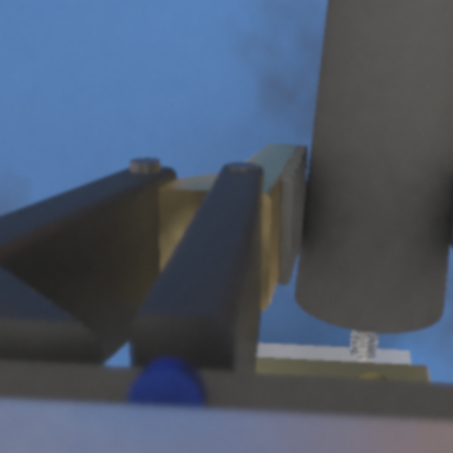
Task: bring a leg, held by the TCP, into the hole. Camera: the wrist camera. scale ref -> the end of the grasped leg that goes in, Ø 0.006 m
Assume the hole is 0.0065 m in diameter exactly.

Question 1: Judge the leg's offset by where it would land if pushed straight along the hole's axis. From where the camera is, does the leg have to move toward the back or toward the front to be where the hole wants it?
front

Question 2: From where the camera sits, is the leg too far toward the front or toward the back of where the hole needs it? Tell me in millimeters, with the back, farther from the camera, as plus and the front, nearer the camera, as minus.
+3.1 mm

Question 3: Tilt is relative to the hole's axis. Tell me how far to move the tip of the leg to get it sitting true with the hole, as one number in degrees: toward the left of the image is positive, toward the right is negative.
-3.0°

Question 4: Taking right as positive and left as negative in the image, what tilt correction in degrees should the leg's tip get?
3.0°

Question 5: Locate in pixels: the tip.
x=363, y=354

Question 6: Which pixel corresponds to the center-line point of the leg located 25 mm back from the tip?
x=374, y=244

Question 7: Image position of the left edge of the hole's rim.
x=358, y=379

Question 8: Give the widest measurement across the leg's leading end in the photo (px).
27 px

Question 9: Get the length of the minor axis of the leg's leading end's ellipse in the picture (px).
13 px

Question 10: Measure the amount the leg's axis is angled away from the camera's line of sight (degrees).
62.9°

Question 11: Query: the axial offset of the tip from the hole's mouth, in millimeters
4.2 mm

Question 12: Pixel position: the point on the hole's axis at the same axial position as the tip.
x=374, y=362

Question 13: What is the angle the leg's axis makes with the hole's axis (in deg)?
3.0°
